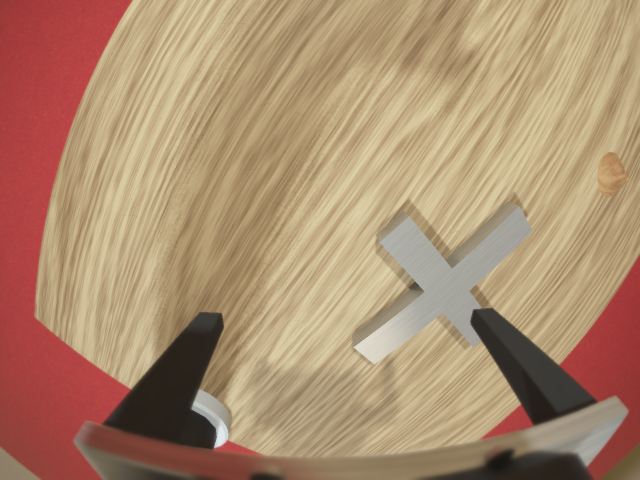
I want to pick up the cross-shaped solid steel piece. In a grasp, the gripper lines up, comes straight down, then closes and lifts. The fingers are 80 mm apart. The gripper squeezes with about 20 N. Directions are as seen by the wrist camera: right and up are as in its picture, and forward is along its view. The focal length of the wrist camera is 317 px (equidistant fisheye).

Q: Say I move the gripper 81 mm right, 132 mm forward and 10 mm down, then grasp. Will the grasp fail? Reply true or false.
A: false

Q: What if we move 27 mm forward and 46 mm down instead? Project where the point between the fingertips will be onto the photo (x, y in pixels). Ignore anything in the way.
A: (343, 408)

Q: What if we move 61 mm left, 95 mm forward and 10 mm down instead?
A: (237, 296)
